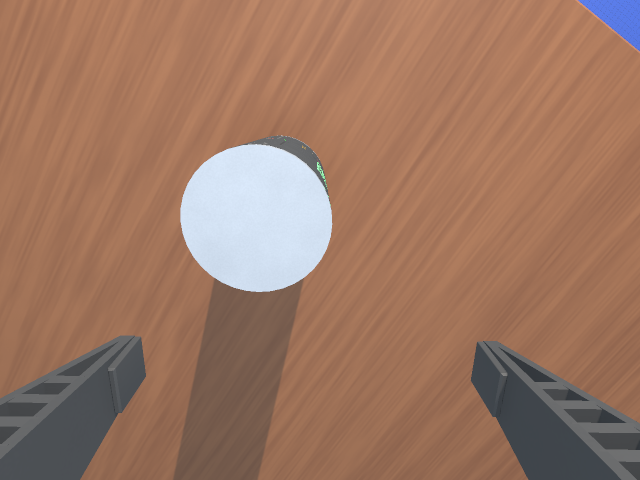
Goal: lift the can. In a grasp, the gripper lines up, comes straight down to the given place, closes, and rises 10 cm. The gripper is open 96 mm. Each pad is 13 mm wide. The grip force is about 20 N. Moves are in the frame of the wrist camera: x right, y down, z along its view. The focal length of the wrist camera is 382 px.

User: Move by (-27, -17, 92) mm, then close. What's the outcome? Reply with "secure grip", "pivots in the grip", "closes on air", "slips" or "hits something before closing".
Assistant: slips

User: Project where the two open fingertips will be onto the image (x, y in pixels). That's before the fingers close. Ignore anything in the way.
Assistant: (172, 271) and (353, 274)

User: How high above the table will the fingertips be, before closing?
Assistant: 94 mm
